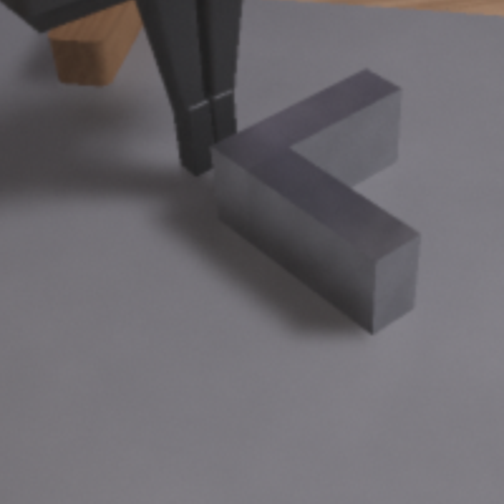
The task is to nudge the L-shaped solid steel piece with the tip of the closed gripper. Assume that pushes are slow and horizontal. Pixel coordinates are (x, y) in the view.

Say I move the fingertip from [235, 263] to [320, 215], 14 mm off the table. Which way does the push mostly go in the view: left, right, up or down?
right

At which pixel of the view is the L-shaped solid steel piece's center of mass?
[318, 191]

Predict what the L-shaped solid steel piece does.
It slides, and turns counterclockwise by about 10° (seen from above).
